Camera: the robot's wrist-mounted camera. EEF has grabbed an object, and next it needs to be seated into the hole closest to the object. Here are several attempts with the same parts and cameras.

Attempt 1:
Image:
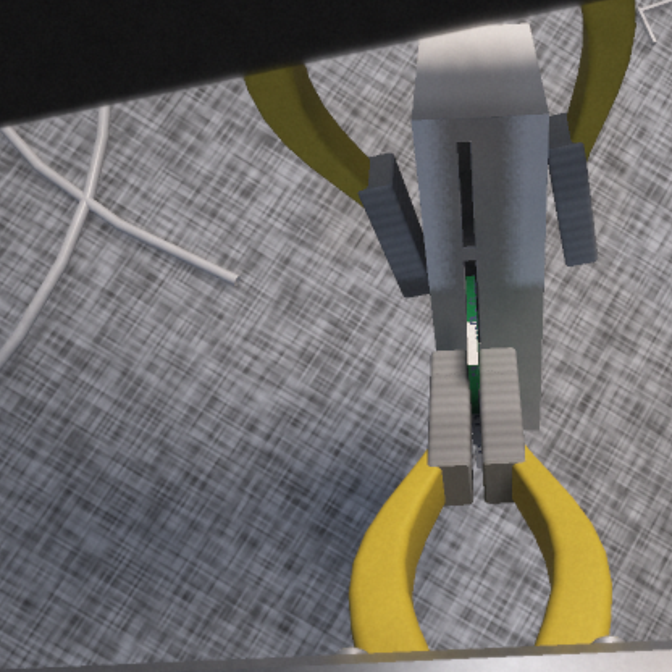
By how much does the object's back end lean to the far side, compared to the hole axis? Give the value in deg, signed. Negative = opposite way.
0
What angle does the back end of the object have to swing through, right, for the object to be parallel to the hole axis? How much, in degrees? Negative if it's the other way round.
0
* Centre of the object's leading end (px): (472, 317)

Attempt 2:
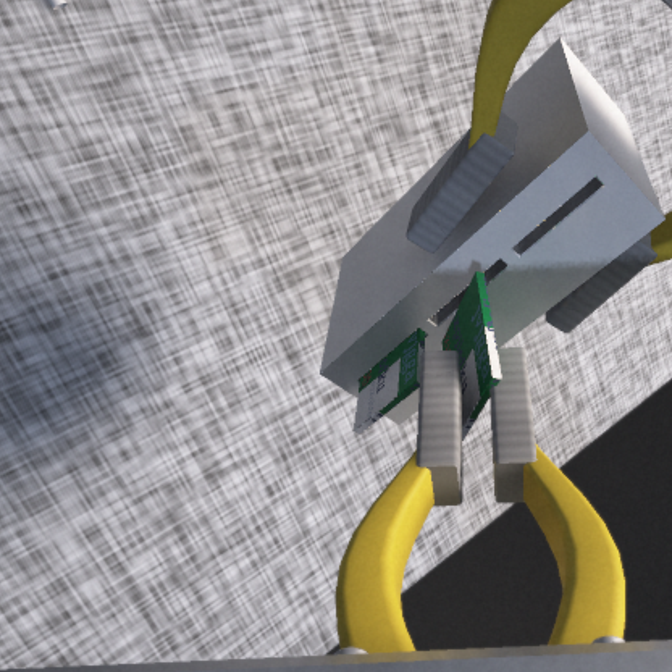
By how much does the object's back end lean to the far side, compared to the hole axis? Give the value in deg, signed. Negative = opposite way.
9
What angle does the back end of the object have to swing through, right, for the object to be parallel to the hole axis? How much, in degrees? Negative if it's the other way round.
-5
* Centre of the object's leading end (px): (462, 308)

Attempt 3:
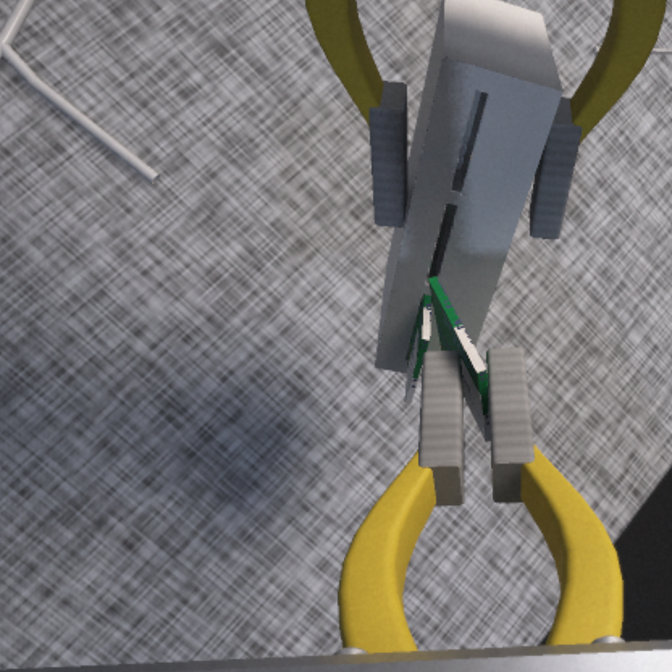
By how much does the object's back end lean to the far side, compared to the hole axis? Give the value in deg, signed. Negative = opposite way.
4
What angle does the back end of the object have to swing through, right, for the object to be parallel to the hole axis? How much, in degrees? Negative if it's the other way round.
-19
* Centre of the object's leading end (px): (439, 315)
